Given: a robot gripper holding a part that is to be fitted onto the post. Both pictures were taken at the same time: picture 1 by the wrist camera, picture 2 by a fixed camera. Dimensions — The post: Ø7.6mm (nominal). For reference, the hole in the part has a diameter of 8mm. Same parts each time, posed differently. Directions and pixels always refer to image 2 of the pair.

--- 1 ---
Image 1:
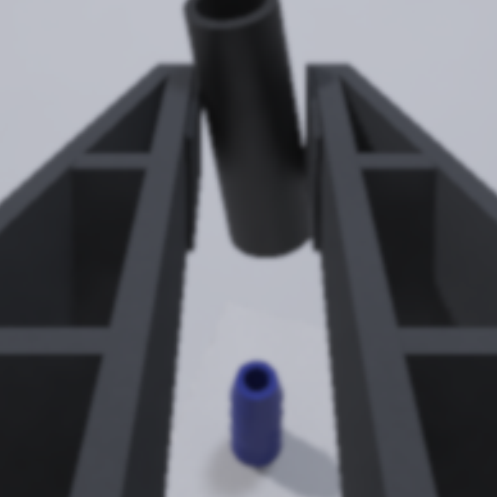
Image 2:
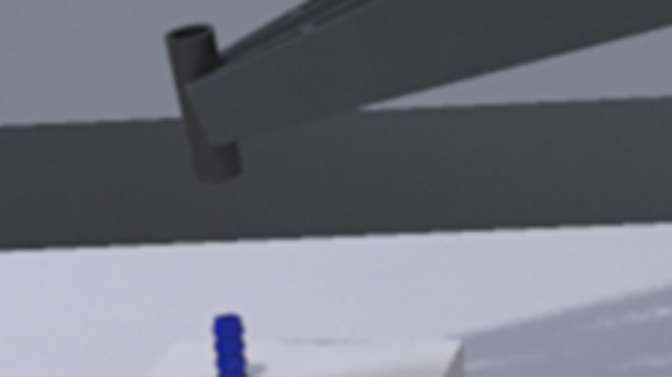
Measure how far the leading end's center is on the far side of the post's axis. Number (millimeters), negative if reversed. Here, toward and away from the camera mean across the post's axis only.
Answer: 2
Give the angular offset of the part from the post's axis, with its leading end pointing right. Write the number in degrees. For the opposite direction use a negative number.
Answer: 7
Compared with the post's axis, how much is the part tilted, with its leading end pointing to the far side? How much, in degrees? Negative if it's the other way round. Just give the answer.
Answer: 9
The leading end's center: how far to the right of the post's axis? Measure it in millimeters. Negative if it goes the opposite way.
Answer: 1

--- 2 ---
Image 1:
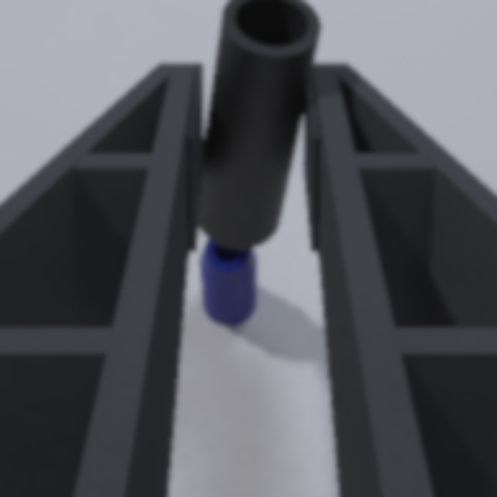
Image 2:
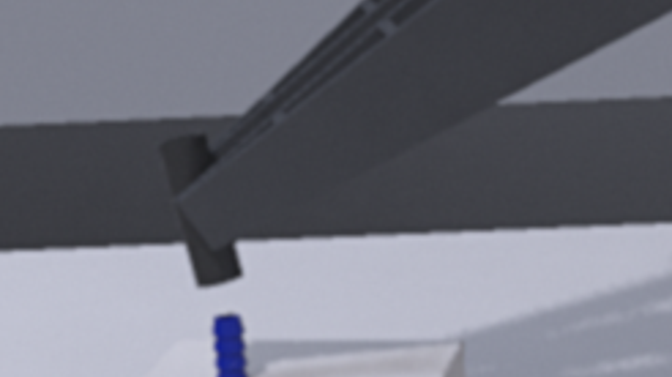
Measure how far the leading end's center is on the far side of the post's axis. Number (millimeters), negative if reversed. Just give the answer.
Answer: 1
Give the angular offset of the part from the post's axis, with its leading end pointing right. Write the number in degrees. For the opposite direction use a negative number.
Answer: 11
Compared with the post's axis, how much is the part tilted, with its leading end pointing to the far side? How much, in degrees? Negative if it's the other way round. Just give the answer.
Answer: -7
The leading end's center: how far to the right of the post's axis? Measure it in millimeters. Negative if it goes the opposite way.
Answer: -1

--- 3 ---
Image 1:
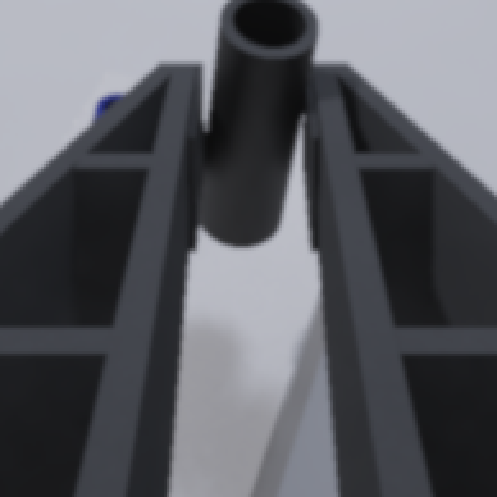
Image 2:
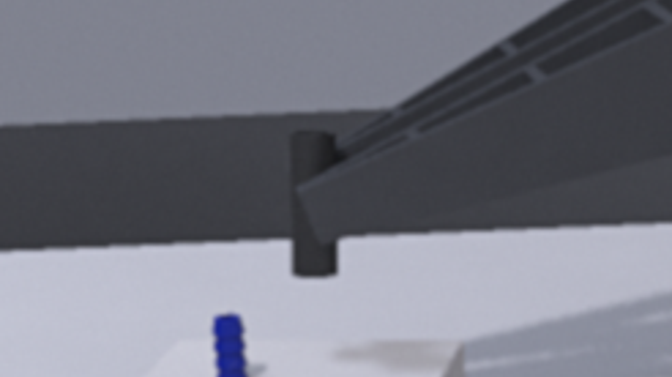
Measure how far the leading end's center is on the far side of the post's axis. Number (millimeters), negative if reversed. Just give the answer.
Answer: 19
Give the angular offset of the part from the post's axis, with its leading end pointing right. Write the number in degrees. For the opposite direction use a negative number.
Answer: -3
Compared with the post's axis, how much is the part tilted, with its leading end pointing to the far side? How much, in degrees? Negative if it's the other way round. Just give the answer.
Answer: -5
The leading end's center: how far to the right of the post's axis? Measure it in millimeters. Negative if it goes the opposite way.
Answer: 20

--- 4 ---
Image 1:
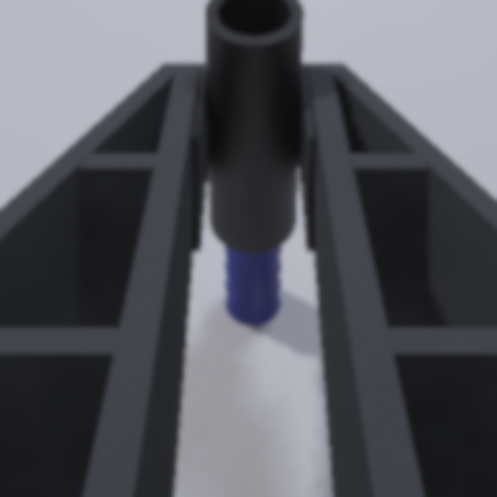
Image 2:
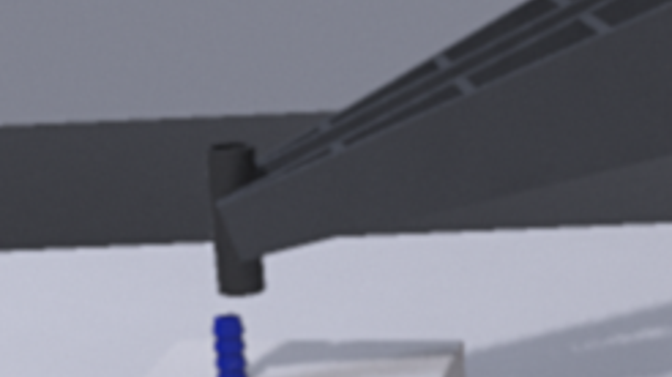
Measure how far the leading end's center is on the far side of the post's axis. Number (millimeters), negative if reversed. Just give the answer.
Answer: 0
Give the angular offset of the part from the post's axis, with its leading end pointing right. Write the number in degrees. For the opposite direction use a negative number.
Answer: 0
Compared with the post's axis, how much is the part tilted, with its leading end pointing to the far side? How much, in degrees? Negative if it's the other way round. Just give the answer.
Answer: 0
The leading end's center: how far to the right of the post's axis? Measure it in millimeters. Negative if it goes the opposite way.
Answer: 4

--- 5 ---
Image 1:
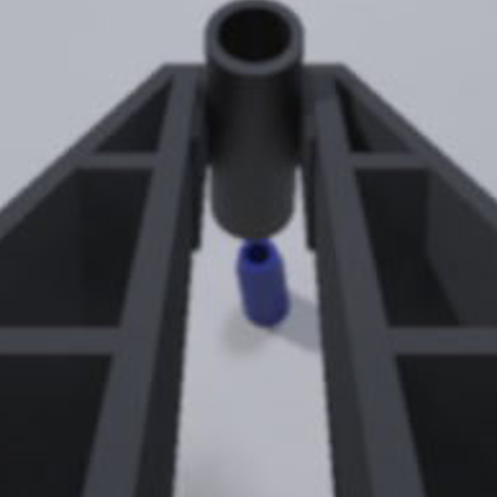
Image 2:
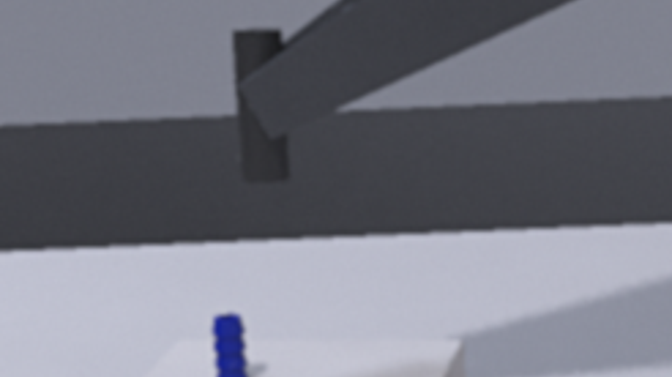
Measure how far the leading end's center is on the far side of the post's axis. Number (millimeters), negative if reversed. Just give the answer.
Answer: 3
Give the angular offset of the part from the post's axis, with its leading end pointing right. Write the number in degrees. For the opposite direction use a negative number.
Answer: -1
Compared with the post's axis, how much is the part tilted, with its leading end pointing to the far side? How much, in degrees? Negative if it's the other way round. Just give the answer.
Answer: -6
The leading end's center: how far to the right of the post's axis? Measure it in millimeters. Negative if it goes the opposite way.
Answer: 11

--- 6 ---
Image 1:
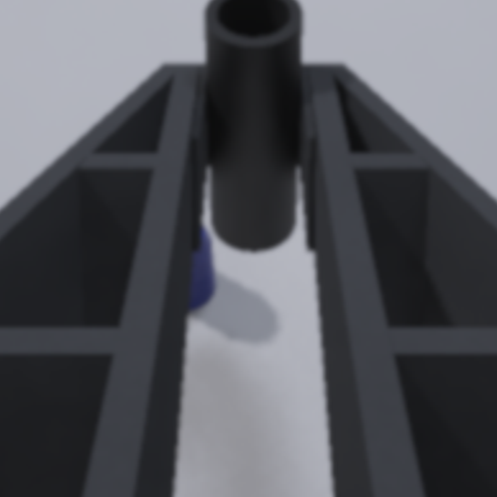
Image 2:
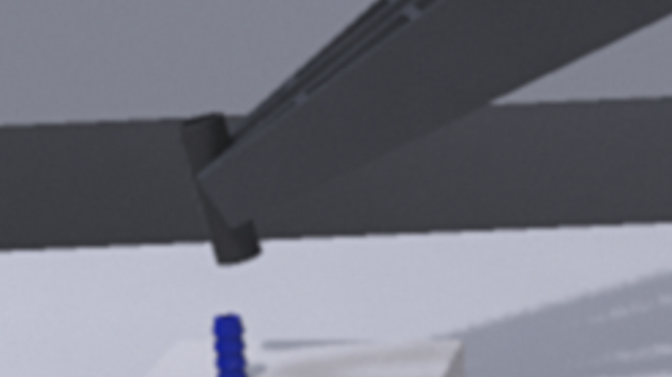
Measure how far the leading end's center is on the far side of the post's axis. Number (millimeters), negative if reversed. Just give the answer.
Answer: 10
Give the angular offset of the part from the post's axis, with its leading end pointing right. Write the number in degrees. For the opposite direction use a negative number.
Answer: 11
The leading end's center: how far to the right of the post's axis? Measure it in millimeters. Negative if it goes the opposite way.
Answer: 4
